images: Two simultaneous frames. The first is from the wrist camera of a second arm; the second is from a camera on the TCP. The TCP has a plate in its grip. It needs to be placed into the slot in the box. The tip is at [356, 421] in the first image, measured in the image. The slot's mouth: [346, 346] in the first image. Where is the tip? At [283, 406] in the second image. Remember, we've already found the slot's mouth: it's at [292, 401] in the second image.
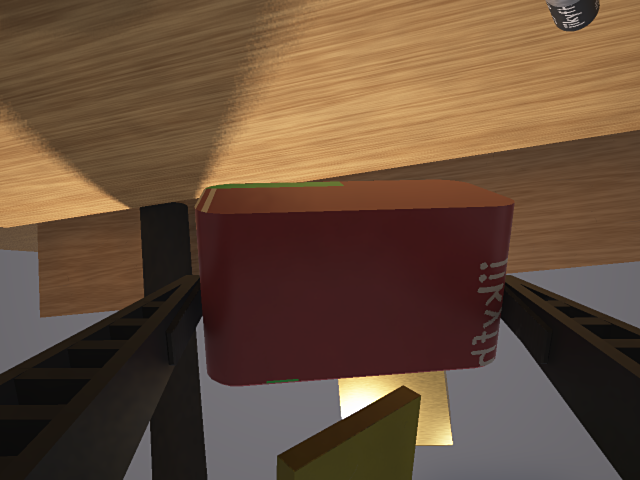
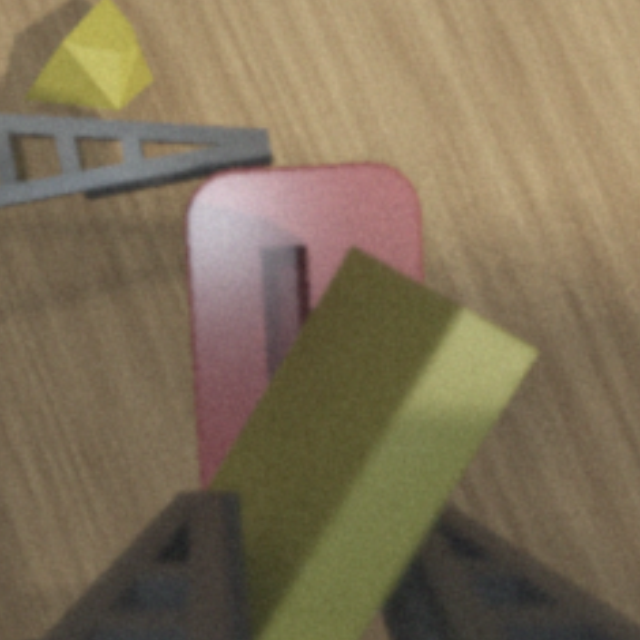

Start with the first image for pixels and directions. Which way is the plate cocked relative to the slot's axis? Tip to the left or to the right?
right

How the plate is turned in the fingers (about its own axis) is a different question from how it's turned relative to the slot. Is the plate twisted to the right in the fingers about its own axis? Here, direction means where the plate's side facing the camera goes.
yes

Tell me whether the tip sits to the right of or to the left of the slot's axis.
right

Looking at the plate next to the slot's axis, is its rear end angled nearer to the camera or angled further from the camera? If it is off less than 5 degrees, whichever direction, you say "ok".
ok

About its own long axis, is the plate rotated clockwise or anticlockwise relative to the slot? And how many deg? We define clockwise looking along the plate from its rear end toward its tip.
clockwise, 33 degrees

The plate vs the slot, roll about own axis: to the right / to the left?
right

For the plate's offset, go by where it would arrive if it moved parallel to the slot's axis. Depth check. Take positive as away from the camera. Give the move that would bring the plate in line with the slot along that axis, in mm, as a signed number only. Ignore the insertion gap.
+1.8

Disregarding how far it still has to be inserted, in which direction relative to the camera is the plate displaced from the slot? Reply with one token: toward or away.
toward
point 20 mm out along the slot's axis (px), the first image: [345, 411]
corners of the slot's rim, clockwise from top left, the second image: [260, 247], [307, 244], [323, 552], [277, 555]
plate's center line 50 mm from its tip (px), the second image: [311, 501]
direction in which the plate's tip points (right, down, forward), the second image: [0.01, -0.15, 0.99]
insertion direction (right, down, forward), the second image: [0.01, -0.11, 0.99]
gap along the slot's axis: 21.6 mm
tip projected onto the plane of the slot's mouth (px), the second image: [275, 385]
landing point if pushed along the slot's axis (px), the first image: [358, 350]

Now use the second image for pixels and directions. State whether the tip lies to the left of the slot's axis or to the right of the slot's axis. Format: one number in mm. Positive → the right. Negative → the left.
-2.7

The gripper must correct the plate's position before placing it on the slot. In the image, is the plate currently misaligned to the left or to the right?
To the left
